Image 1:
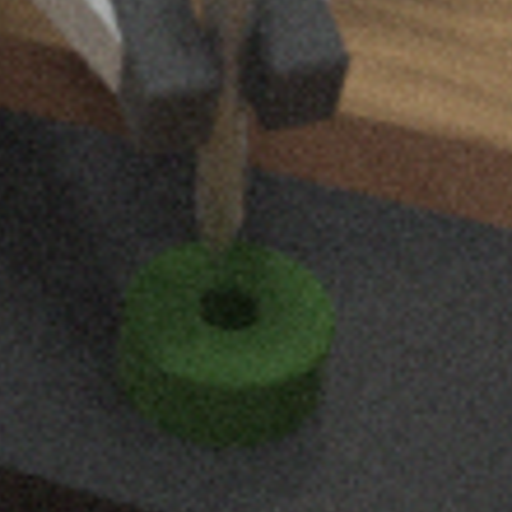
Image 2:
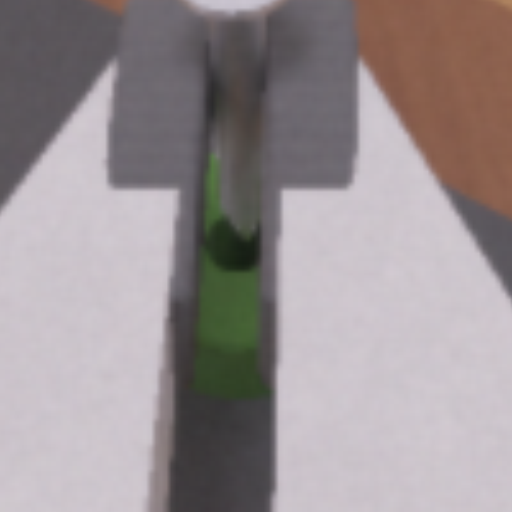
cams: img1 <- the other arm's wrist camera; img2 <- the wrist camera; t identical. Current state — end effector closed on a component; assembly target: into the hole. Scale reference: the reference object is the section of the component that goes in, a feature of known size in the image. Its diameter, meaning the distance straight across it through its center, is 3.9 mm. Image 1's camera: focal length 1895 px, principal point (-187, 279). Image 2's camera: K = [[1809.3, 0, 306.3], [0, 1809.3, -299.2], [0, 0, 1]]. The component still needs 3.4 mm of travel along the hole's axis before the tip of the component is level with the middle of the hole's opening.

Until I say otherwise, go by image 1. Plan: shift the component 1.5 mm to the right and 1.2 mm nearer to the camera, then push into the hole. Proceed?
Not yet. Swing the component's upper end 4.1 degrees to the right, pivoting on its tip. Then make that move, and guide it straight in.
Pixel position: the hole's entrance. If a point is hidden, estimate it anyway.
(229, 308)
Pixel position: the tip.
(217, 267)
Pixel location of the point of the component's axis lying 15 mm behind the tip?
(222, 128)
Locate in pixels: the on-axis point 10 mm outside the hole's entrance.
(241, 222)
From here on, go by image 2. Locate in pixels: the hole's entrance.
(239, 241)
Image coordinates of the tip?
(246, 236)
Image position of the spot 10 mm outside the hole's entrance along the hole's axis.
(229, 168)
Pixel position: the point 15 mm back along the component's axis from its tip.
(241, 130)
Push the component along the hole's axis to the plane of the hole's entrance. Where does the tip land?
(249, 260)
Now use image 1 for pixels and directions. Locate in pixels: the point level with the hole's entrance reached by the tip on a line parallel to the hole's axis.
(213, 296)
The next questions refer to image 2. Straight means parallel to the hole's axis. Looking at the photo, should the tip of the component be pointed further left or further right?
It should be pointed further right.
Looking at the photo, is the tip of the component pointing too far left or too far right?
It's pointing too far left.
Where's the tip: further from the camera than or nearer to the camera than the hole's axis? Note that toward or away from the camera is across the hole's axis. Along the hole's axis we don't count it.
Nearer
